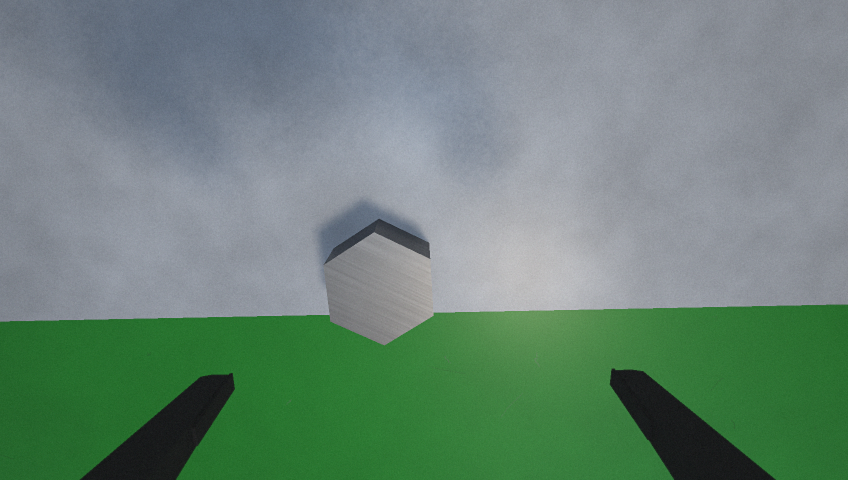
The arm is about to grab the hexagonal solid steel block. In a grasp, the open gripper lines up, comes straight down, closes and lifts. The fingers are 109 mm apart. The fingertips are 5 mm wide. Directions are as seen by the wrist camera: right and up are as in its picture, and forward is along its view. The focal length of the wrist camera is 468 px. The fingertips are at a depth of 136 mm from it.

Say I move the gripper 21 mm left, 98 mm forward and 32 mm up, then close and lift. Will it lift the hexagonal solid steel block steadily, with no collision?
Yes.

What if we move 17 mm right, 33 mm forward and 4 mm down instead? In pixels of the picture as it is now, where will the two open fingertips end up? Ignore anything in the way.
[319, 364] and [622, 360]

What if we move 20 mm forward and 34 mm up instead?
[258, 259] and [586, 255]

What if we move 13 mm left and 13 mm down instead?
[189, 424] and [565, 419]

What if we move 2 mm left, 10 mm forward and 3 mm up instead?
[241, 360] and [591, 356]

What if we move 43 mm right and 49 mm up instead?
[381, 211] and [757, 207]

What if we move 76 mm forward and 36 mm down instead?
[303, 410] and [543, 407]

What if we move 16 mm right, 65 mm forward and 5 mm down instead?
[333, 346] and [587, 343]

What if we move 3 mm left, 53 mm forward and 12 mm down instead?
[280, 372] and [550, 368]
